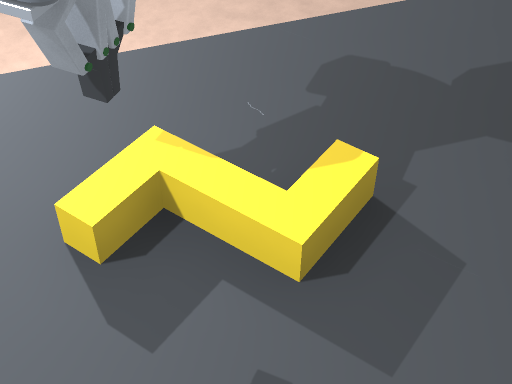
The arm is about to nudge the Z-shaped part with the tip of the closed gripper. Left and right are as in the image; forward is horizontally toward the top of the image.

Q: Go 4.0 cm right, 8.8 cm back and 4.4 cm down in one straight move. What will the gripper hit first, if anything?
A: Nothing
